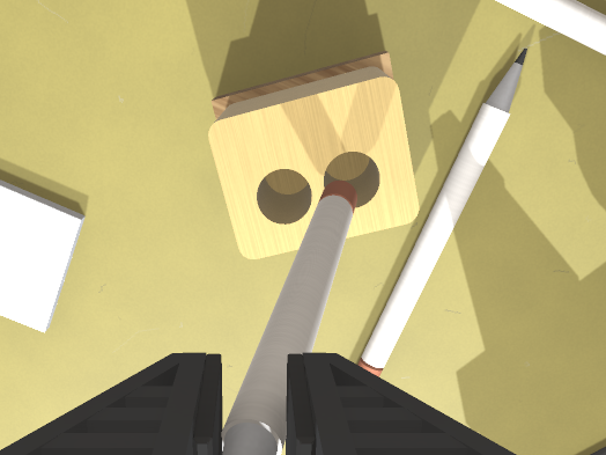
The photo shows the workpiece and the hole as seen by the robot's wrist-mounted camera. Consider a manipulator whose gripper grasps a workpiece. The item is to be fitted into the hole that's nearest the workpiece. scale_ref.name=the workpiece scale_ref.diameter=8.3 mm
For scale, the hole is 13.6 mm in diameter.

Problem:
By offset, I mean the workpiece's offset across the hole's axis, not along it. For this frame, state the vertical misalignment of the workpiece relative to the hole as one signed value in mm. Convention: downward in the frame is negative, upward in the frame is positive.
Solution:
-2.1 mm
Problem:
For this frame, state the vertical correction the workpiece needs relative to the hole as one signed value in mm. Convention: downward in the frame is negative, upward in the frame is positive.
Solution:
+2.1 mm
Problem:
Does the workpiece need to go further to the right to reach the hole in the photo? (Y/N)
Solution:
Y
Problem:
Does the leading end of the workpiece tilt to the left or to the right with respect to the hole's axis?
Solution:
right
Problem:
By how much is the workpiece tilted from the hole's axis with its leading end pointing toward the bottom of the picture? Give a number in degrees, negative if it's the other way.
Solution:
-7
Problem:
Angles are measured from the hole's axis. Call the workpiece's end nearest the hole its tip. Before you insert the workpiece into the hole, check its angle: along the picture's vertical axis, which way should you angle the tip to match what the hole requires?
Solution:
Down
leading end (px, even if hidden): (340, 196)
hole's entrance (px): (351, 180)
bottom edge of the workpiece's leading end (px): (339, 209)
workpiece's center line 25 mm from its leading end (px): (325, 237)
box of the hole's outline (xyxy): [323, 151, 380, 208]
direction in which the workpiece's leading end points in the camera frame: [0.21, -0.53, 0.82]
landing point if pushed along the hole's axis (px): (338, 189)
